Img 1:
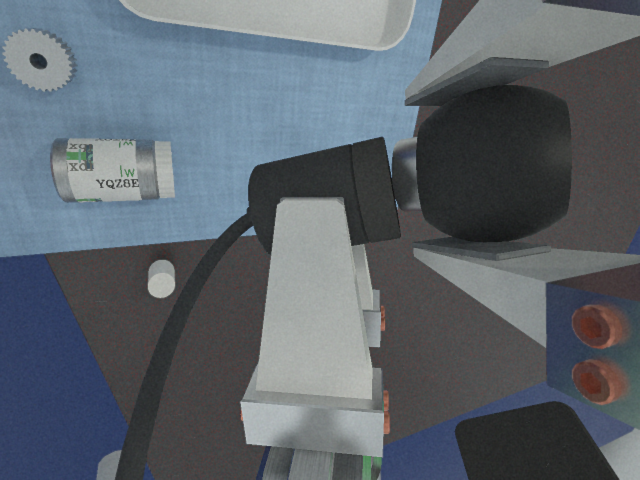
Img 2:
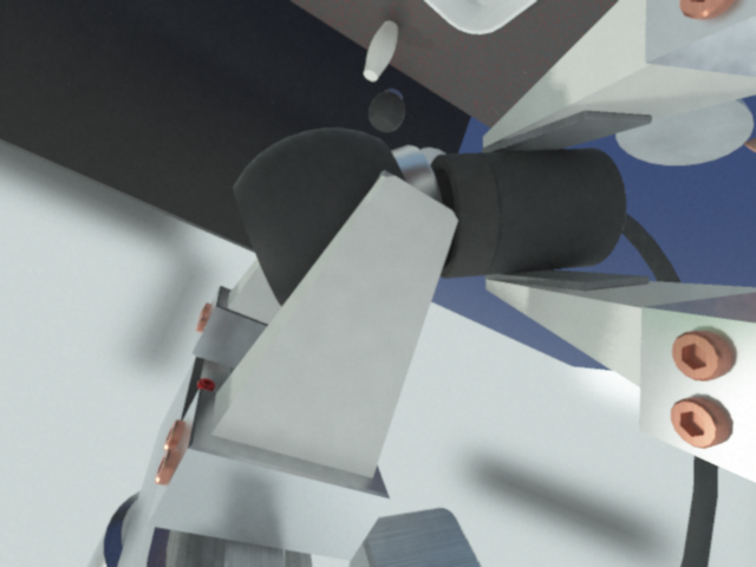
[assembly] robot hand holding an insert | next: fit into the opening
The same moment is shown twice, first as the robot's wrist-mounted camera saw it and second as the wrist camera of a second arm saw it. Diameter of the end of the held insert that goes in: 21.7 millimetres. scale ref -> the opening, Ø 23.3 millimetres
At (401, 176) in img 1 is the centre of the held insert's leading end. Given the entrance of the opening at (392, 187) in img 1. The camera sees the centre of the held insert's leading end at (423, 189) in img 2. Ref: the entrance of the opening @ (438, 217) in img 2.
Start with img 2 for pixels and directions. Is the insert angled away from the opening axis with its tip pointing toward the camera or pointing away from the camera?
away
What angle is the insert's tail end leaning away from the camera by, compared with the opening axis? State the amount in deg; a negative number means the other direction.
-3
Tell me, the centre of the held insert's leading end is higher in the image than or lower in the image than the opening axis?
higher
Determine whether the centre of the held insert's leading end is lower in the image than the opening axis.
no
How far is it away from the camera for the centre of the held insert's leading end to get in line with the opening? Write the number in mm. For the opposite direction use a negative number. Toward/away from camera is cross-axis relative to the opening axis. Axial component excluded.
-1.7
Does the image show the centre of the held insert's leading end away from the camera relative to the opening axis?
yes
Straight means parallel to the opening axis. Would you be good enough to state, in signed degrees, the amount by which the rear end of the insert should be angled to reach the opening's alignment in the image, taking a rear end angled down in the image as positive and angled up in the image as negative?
-16°
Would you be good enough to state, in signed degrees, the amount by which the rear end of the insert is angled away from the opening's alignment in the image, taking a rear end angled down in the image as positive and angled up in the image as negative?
+16°
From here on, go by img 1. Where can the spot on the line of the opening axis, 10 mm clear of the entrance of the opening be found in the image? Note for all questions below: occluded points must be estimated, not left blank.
(428, 180)
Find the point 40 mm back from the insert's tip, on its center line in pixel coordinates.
(558, 160)
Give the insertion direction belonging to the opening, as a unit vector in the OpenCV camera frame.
[-0.96, 0.16, 0.23]
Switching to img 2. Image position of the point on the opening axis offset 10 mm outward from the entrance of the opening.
(397, 220)
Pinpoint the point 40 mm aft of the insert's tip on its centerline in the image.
(263, 246)
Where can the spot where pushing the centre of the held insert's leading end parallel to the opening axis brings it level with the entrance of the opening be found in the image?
(435, 188)
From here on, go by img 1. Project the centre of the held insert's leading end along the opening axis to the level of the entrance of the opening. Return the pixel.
(391, 178)
